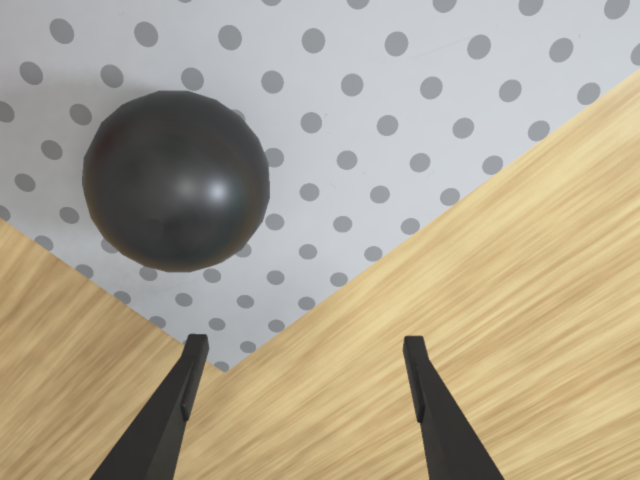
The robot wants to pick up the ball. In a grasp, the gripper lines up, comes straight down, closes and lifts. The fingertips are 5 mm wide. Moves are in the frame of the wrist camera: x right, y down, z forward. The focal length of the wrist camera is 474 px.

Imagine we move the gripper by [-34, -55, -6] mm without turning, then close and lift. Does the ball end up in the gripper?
No.

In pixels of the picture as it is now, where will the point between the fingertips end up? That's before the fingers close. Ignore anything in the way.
[205, 185]

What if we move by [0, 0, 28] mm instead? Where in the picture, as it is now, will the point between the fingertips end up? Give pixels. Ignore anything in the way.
[307, 327]

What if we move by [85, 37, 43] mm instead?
[500, 404]

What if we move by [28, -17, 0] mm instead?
[384, 293]

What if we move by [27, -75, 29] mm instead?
[374, 146]
